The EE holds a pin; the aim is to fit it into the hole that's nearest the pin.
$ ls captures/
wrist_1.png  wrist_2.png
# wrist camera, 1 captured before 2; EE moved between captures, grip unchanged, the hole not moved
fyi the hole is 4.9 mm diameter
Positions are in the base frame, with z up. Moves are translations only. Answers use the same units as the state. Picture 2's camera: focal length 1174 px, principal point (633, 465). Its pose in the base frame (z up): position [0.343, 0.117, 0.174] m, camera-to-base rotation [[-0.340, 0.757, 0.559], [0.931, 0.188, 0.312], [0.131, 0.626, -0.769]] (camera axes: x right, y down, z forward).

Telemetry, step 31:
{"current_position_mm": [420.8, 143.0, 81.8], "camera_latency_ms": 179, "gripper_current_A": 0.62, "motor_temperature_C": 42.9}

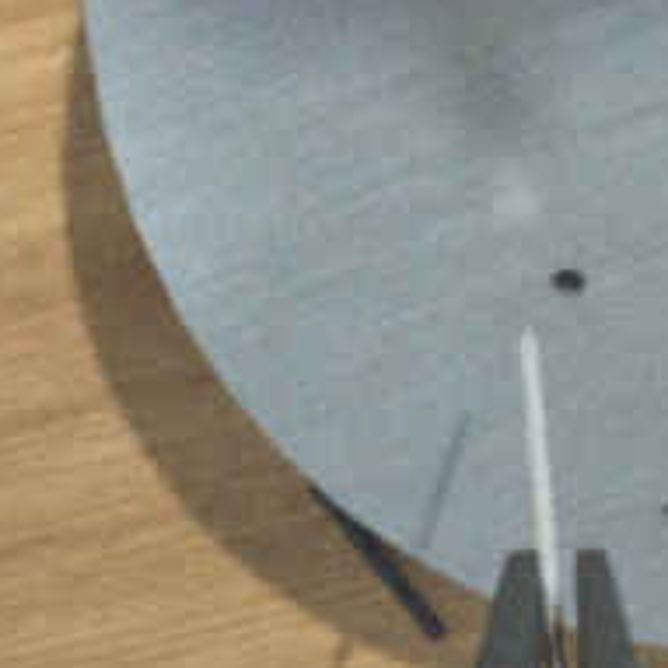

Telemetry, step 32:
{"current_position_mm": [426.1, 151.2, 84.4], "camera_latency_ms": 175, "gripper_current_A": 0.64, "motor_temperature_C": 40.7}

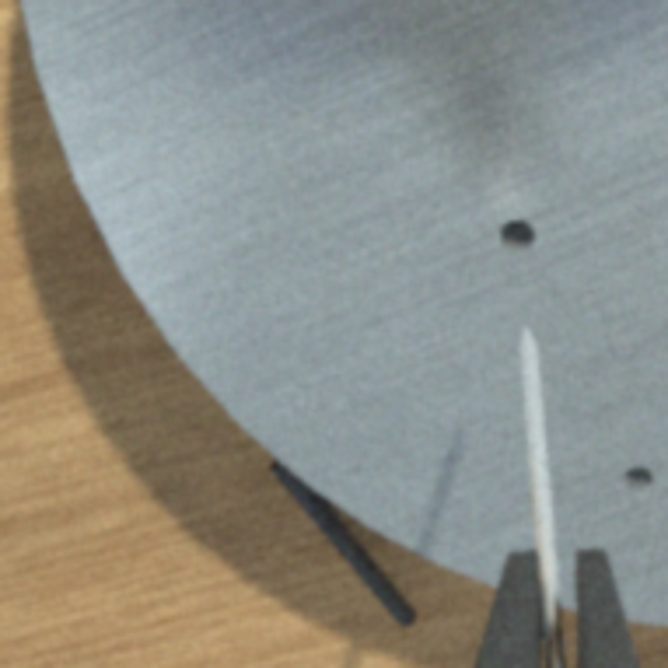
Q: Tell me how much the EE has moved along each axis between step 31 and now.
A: [5.3, 8.2, 2.6]

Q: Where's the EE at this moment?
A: [426.1, 151.2, 84.4]
